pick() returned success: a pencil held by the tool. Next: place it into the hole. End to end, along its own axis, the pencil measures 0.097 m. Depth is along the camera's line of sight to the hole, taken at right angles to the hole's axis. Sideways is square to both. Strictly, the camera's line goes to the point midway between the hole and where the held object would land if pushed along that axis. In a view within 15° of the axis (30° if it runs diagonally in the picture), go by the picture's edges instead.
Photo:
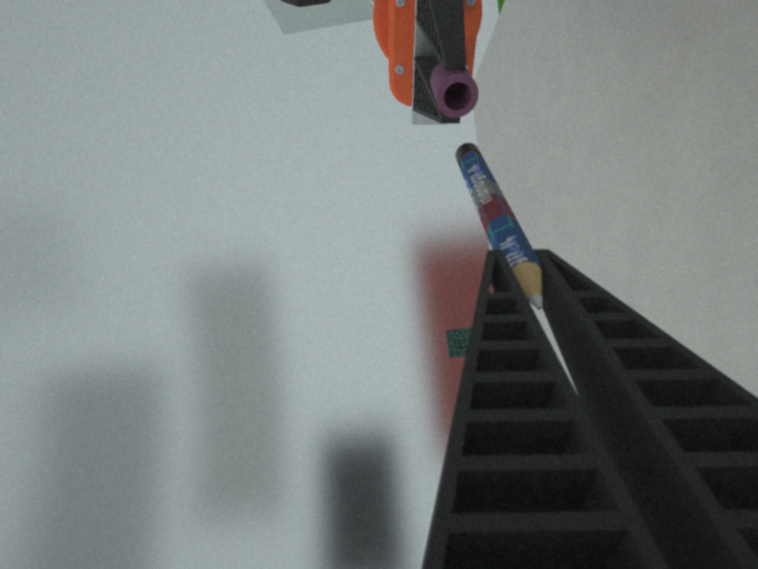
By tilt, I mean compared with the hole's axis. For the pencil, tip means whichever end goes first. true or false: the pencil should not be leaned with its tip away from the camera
true
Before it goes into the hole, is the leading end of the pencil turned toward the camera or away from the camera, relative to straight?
away
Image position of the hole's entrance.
[457, 96]
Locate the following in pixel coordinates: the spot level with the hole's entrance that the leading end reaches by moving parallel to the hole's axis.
[461, 140]
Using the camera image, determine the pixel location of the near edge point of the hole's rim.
[452, 83]
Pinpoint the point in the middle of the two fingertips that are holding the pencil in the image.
[515, 262]
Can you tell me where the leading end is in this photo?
[466, 153]
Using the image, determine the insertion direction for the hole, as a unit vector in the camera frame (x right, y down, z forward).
[0.01, -0.61, 0.79]
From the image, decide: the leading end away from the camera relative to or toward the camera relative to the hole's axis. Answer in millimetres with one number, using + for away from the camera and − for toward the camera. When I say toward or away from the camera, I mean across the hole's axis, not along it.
17
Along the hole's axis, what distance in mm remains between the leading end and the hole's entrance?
14 mm
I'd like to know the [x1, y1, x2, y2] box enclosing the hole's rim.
[443, 82, 471, 110]
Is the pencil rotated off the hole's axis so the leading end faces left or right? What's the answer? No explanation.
Left
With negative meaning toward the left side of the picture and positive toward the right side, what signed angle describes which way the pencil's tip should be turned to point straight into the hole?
+2°
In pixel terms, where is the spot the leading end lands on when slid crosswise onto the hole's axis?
[462, 107]
